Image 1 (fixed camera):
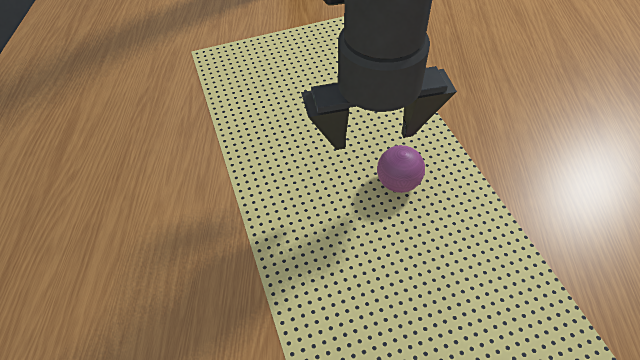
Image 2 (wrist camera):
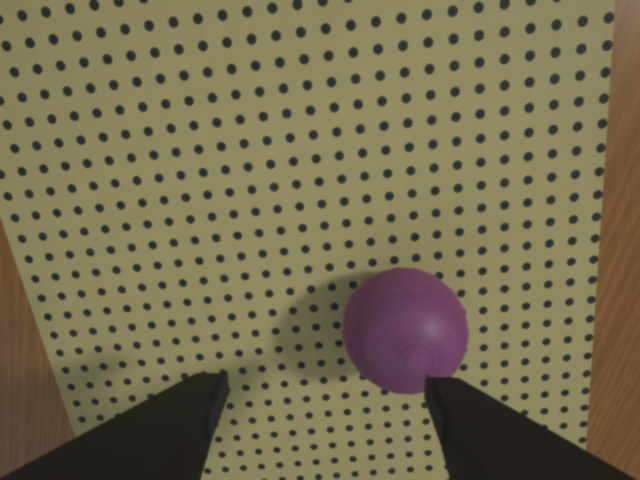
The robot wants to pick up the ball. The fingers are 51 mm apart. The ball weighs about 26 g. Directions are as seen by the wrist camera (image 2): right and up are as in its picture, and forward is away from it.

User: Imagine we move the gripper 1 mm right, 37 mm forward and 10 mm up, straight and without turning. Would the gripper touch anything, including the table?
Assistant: Yes.

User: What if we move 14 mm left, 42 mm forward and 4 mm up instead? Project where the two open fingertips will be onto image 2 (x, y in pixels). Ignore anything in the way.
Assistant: (215, 330) and (355, 332)
